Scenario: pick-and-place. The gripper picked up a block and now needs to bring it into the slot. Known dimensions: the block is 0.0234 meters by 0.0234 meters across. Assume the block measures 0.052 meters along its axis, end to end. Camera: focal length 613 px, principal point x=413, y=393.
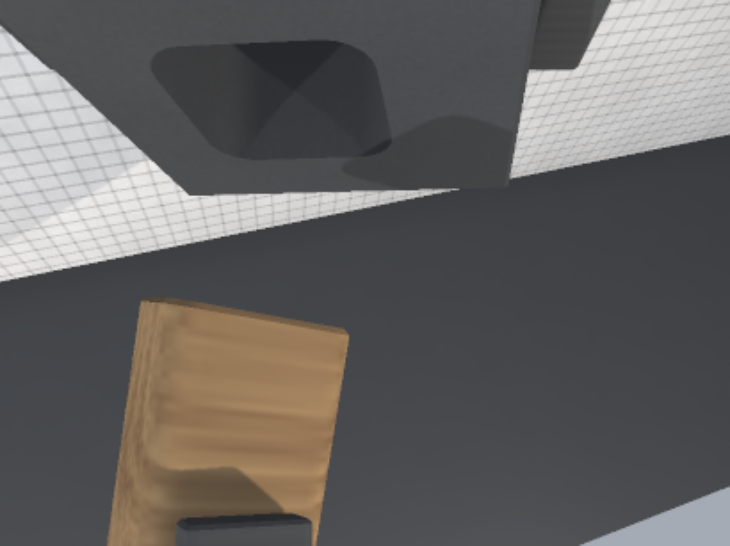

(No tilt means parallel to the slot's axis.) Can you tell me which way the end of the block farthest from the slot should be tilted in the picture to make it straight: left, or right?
Right

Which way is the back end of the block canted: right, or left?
It's canted left.

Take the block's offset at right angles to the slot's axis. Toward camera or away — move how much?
5.3 mm toward the camera.

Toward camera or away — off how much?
5.3 mm away from the camera.

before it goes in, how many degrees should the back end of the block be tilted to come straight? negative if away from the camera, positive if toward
+11°

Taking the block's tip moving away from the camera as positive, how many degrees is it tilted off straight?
-11°

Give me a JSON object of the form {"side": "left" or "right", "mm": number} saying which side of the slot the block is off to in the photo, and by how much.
{"side": "left", "mm": 4.3}

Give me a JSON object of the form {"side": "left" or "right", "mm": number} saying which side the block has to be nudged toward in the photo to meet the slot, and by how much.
{"side": "right", "mm": 4.3}

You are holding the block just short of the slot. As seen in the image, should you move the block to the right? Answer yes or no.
Yes
